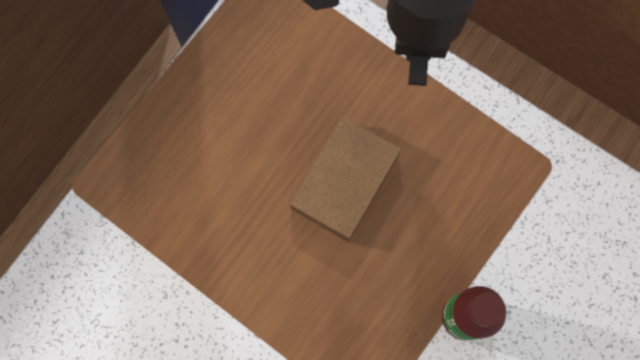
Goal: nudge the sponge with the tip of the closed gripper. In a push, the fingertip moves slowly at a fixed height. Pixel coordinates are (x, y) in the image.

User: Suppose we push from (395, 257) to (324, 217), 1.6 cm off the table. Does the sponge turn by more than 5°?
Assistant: Yes
